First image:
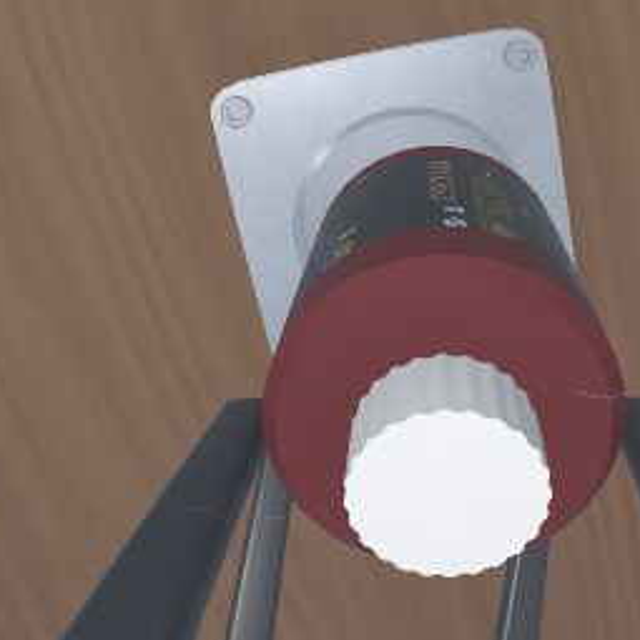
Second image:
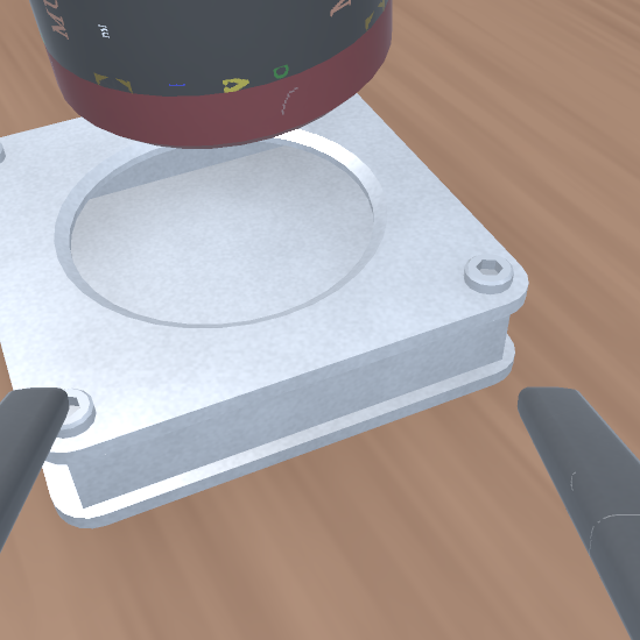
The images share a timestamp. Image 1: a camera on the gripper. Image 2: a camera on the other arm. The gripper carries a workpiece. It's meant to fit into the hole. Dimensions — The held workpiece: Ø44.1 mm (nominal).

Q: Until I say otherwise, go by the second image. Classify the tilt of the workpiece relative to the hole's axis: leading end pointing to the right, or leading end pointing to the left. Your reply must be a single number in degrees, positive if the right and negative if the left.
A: +3
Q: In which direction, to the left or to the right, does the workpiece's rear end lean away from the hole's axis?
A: Left
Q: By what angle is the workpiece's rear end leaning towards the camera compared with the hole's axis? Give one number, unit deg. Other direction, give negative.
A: +4
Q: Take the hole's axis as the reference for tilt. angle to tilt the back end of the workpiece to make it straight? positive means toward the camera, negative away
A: -4°
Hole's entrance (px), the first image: (412, 226)
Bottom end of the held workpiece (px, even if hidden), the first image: (436, 262)
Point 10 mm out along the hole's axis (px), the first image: (414, 238)
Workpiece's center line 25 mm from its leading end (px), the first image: (439, 319)
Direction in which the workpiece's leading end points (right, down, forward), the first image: [-0.01, -0.45, 0.89]
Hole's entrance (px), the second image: (220, 212)
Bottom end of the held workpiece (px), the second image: (224, 53)
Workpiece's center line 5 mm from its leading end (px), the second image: (218, 19)
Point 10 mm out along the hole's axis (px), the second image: (213, 156)
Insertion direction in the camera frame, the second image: [0.05, 0.71, 0.71]
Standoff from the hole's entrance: 26 mm
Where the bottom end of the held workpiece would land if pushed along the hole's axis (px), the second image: (240, 209)
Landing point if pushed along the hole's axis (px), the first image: (426, 227)
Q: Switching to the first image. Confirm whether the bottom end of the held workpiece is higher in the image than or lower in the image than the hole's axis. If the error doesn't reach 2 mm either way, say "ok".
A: ok
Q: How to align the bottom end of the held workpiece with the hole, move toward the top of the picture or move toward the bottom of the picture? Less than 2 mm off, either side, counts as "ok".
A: ok
